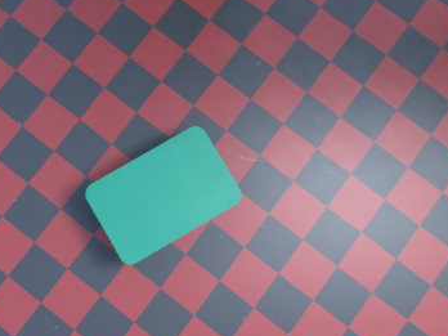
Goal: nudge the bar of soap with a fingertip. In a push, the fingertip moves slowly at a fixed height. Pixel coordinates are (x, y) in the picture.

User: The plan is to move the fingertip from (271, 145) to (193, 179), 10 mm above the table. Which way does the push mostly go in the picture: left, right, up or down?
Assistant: left

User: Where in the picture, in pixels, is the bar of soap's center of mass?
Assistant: (160, 195)

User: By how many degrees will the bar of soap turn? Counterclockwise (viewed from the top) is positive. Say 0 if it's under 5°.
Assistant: 0
